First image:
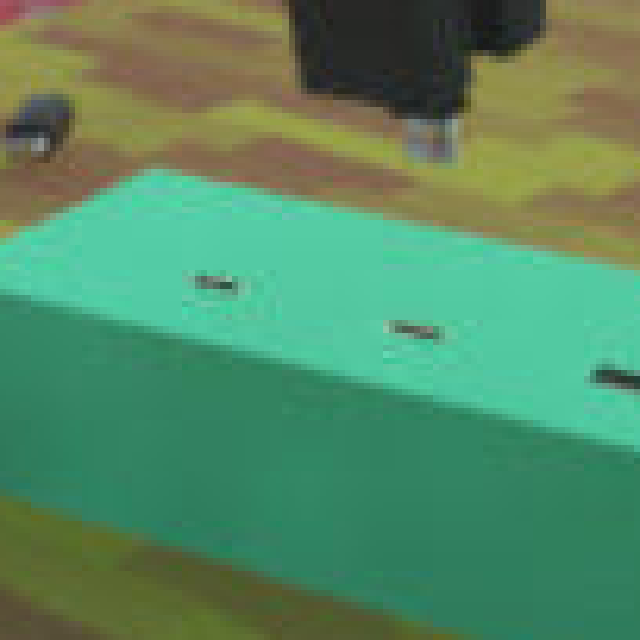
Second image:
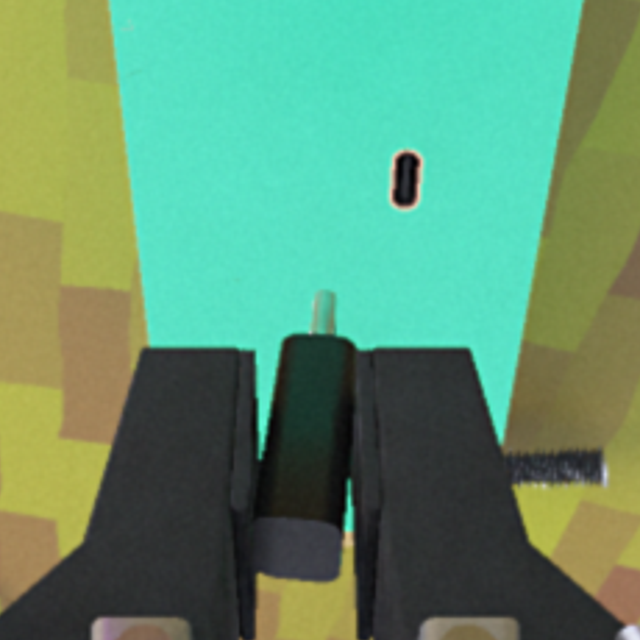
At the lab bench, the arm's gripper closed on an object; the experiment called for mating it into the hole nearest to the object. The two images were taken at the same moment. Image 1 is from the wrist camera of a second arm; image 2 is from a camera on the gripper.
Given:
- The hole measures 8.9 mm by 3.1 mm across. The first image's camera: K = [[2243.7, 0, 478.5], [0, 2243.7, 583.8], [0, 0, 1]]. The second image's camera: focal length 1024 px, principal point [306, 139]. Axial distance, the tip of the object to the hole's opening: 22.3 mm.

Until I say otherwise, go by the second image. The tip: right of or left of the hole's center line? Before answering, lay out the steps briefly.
Tip at [326, 313], hole at [405, 180]
Gap along the axis ≈ 22.3 mm
Pushed straight in, it lands at [339, 188]
Its miss has a component of 66.2 px left
Scale that way ≈ 7.93 px/mm
Offset = 66.2 / 7.93 = 8.3 mm
=> Left

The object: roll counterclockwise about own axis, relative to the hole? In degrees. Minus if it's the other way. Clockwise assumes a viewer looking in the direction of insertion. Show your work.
Across its tip, its midline runs from [314, 312] to [337, 314]
Matched to the hole, that would run from [314, 312] to [337, 314]
So it's rolled about 0°
=> 0

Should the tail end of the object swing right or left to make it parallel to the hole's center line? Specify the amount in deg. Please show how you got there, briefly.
Tip at [326, 313]
20 mm back along its center line: [306, 473]
If it were straight, that would be at [310, 466]
The difference has a component of 3.7 px left
At about 10.62 px/mm, that's 3.7 / 10.62 = 0.3 mm
Its tail end leans asin(0.3 / 20) = 1° that way, so its tip points right
=> Right, 1°

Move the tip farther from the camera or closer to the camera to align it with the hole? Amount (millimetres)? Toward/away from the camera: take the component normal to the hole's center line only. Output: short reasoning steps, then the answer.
The second image: tip at [326, 313], hole at [405, 180]
The first image: tip at [431, 161], hole at [415, 331]
Let g be the gap along the axis, d the offset away from the second image's camera, and s the offset to the right in the second image
s ≈ -8.3 mm
In the second image it looks 14.8 mm out along the axis: 0.61 g + 0.79 d + 0.04 s = 14.8
In the first image it looks 23.7 mm out along the axis: 0.92 g + 0.22 d - 0.34 s = 23.7
Solving: g = 22.2 mm, d = 2.0 mm
=> Closer, 2.0 mm

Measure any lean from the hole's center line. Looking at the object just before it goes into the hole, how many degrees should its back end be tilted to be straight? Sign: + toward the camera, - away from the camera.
+3°

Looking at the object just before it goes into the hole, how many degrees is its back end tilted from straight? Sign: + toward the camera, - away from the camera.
-3°
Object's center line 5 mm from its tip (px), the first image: [428, 126]
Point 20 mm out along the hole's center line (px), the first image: [411, 197]
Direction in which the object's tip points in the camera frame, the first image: [0.06, 0.89, 0.46]
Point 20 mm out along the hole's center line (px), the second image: [403, 291]
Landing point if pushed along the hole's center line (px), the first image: [434, 308]
